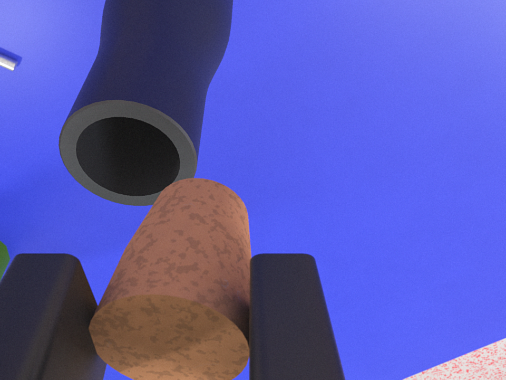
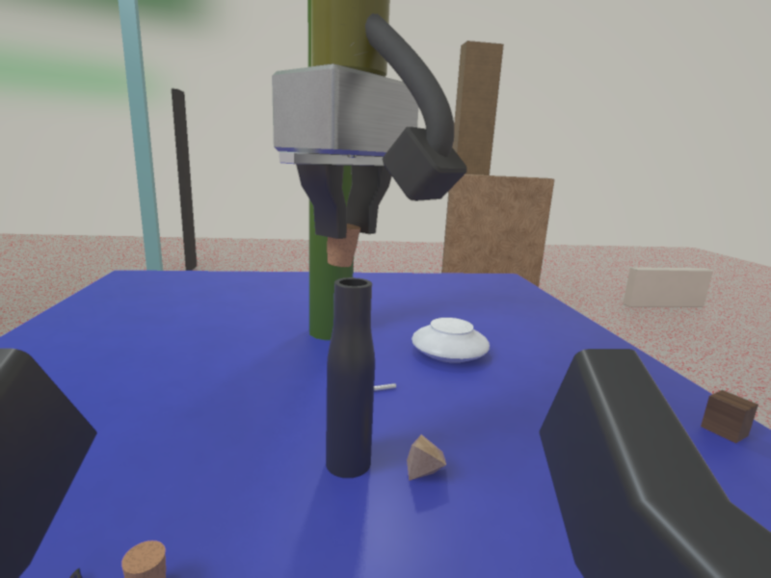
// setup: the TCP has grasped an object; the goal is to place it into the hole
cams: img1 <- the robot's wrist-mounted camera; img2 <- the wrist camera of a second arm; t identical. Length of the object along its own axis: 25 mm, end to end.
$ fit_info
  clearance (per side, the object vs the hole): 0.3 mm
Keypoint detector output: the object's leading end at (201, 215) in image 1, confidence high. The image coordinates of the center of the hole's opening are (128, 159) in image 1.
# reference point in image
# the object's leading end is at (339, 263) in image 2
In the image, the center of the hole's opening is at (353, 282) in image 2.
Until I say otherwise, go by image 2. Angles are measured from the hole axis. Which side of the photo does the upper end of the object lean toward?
The right.
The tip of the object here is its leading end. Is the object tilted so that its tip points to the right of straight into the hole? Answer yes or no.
no
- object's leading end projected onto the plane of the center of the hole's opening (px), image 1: (208, 154)
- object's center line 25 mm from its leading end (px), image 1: (169, 346)
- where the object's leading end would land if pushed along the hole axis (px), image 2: (338, 286)
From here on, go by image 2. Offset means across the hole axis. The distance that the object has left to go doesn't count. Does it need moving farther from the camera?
Yes.
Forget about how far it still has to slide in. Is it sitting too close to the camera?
Yes
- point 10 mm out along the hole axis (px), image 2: (353, 268)
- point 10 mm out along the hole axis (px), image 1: (118, 195)
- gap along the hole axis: 16.1 mm
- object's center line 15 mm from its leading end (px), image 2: (342, 241)
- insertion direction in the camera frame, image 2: [-0.05, 0.96, 0.28]
